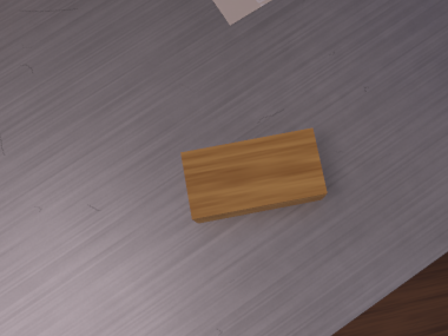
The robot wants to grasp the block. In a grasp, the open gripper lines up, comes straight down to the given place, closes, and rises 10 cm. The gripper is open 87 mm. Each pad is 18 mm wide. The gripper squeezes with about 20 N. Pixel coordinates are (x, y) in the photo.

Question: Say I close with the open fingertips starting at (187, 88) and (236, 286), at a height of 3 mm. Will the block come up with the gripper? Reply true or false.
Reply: true
